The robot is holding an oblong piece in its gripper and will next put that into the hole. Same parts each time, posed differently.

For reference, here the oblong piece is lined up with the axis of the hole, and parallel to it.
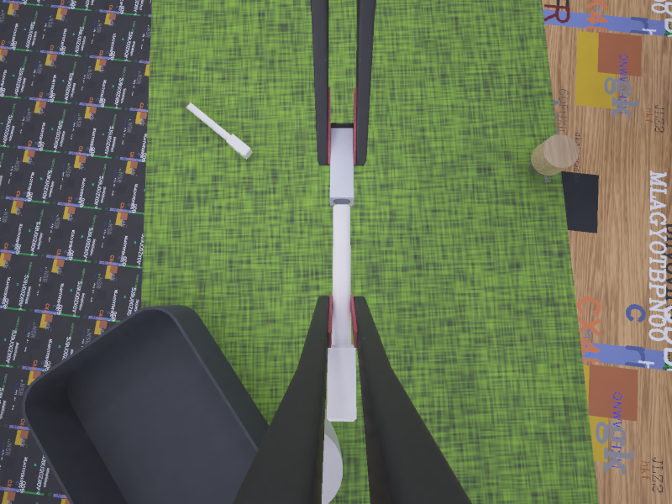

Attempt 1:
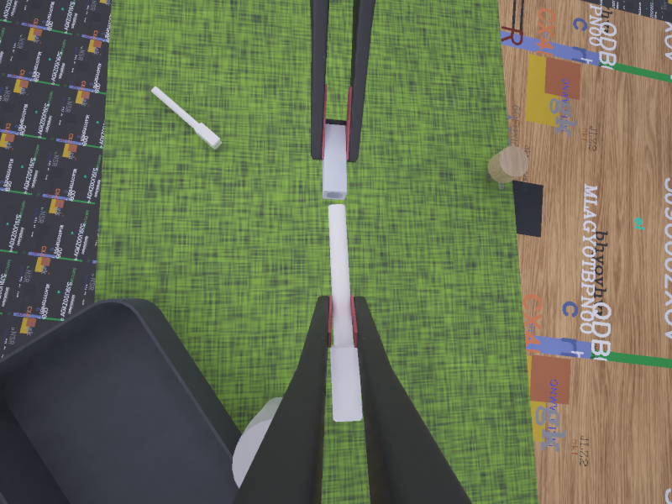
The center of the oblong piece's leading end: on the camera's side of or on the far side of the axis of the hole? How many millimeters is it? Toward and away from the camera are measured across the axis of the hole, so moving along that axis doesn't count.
Camera's side, 5 mm

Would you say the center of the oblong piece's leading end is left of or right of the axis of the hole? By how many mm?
Right, 1 mm

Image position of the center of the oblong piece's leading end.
[336, 206]

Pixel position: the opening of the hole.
[334, 195]

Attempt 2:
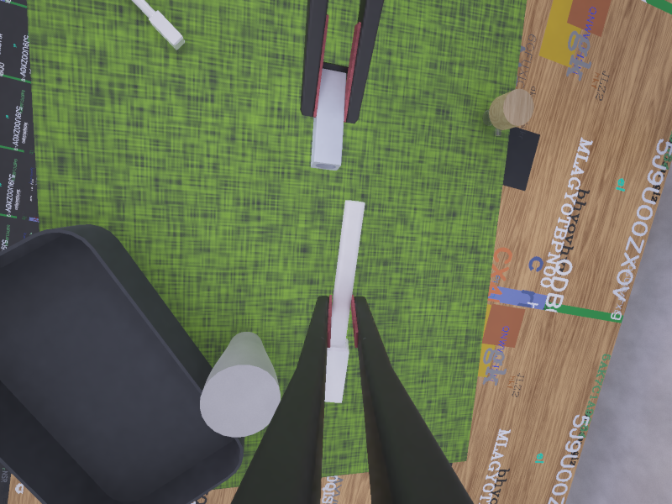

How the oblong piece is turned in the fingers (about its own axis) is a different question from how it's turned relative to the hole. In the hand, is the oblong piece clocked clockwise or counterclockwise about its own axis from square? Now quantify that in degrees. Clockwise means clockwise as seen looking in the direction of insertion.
Clockwise, 1 deg

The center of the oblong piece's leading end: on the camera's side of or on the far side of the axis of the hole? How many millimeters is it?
Camera's side, 3 mm

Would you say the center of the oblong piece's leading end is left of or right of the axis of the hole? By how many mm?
Right, 12 mm

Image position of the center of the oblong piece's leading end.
[355, 201]

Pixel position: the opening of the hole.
[325, 166]
